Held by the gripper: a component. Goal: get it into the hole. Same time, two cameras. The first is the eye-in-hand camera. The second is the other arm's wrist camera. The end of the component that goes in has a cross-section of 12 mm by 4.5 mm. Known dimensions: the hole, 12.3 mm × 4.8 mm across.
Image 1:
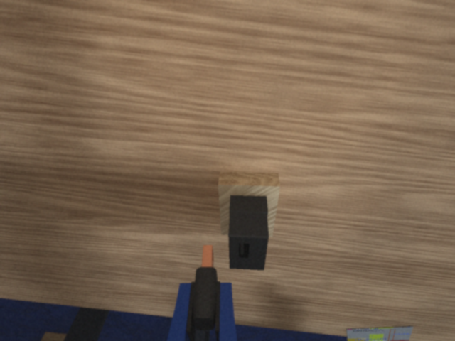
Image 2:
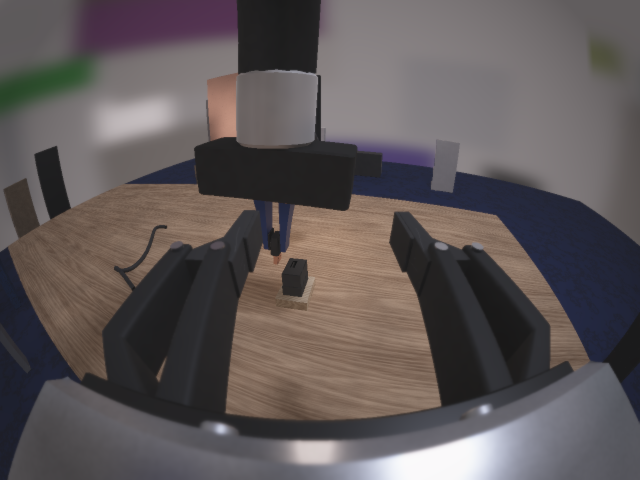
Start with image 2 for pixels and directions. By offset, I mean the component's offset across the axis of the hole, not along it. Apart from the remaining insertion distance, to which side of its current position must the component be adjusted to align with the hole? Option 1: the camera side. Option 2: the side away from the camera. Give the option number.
1

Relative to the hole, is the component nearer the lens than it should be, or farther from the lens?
Farther

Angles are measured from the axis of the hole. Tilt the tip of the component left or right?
Right

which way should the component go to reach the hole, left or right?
right

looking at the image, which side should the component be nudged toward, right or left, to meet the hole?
right

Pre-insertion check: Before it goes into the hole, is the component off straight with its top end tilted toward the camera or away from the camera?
Its top end is tilted 4° toward the camera.

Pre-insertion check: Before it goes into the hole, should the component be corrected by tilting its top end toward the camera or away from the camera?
Its top end should be tilted 4° away from the camera.

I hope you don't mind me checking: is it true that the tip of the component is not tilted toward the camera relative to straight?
Yes
